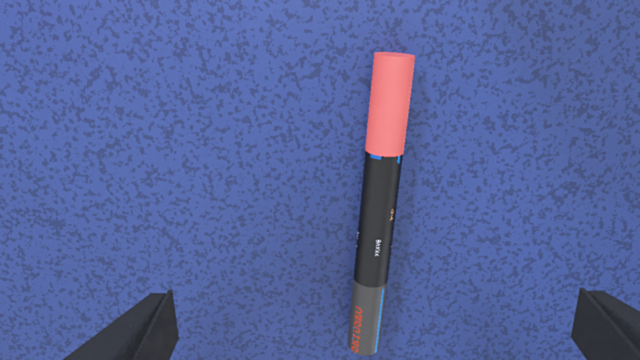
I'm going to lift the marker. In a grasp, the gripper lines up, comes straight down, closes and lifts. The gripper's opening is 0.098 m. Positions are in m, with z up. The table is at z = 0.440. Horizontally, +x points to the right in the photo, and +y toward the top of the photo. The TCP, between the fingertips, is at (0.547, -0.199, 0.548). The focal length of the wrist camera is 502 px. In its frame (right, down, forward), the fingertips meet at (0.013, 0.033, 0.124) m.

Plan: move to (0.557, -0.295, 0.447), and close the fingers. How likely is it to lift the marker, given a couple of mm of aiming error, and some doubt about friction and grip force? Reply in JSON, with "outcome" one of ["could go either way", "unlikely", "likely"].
{"outcome": "could go either way"}
